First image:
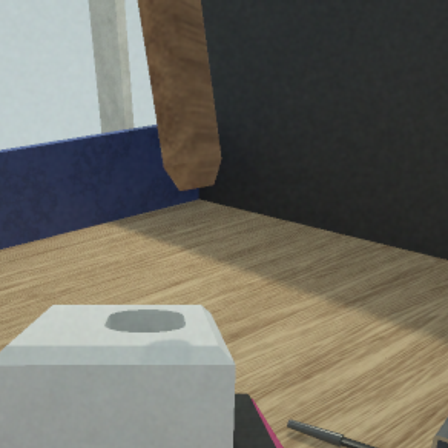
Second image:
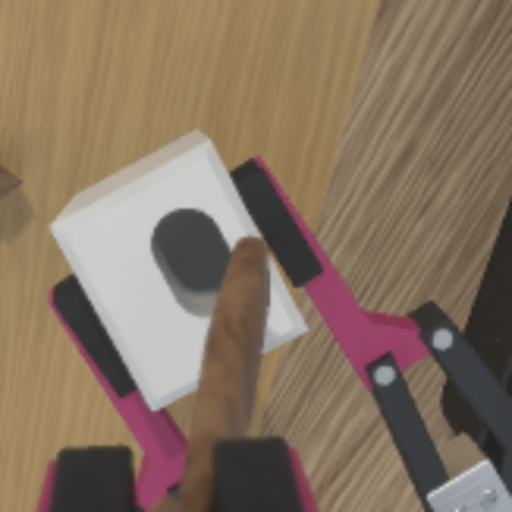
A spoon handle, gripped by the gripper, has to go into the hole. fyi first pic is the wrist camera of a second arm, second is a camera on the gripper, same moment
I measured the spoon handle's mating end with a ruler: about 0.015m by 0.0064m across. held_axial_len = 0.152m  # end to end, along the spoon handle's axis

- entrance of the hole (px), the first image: (145, 319)
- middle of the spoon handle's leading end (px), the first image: (197, 187)
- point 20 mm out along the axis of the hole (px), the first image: (144, 206)
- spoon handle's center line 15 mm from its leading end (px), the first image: (183, 91)
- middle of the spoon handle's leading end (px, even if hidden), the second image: (252, 272)
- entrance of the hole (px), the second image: (197, 263)
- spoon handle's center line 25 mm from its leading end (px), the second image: (243, 310)
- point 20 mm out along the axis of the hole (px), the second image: (200, 278)
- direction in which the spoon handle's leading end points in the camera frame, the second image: [0.09, -0.34, 0.94]
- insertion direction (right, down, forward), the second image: [-0.05, -0.24, 0.97]
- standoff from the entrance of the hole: 23 mm
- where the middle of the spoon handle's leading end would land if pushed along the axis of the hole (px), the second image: (243, 255)
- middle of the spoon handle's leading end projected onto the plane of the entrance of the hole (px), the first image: (195, 322)
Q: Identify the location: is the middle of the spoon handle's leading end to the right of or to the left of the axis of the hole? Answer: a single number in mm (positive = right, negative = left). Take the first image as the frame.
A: 9
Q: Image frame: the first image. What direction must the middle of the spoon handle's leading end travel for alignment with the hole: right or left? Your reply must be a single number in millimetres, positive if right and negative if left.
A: -9
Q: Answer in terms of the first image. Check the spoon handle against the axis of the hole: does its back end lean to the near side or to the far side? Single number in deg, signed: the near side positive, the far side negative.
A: 2
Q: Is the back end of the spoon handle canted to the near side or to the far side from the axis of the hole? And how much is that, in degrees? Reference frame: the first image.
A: 2 degrees to the near side
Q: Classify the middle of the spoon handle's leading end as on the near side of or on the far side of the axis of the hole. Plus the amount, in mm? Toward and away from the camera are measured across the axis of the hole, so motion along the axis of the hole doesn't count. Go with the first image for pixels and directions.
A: 3 mm to the near side
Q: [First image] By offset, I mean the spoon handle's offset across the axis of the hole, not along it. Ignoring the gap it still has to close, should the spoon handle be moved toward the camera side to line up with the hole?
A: No
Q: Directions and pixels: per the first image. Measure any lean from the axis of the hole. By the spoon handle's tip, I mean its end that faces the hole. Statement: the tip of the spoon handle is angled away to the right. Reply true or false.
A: true
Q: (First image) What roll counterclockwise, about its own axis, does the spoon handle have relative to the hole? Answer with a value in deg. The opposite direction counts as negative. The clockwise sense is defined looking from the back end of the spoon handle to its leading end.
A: -26
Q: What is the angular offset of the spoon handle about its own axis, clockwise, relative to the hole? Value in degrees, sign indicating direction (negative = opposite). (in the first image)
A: 26
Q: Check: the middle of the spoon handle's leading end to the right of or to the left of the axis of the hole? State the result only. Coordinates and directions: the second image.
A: right
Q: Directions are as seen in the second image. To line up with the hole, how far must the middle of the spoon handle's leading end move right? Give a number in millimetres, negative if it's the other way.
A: -9
